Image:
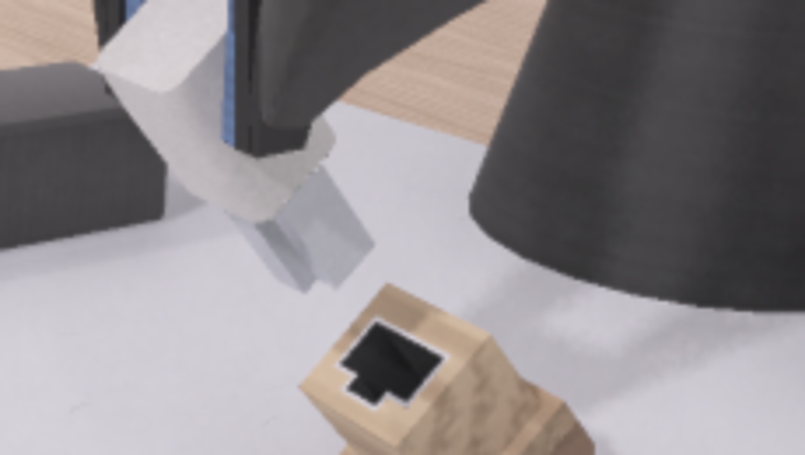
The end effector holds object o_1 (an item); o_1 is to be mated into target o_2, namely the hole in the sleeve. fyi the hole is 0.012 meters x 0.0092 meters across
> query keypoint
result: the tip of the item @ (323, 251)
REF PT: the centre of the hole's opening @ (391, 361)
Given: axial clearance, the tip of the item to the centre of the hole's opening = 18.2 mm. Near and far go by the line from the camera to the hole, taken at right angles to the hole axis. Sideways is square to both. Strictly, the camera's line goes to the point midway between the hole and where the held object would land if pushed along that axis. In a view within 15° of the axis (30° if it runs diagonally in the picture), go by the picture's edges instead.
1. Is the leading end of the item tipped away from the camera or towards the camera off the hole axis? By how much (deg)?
0 deg
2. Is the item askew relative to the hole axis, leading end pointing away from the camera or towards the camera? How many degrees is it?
0 deg
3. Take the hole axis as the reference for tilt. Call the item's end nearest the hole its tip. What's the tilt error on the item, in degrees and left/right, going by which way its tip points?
2° left
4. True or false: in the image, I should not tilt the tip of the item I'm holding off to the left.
True
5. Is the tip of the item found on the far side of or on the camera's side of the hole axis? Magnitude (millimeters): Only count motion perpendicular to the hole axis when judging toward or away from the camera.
2.5 mm to the far side
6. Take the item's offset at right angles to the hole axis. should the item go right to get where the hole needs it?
no
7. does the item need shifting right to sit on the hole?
no
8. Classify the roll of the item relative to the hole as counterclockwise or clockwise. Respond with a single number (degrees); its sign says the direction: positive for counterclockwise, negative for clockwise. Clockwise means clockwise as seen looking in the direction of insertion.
1
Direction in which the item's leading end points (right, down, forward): [0.52, 0.56, 0.65]
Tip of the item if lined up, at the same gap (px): (321, 272)
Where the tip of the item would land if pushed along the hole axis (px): (392, 340)
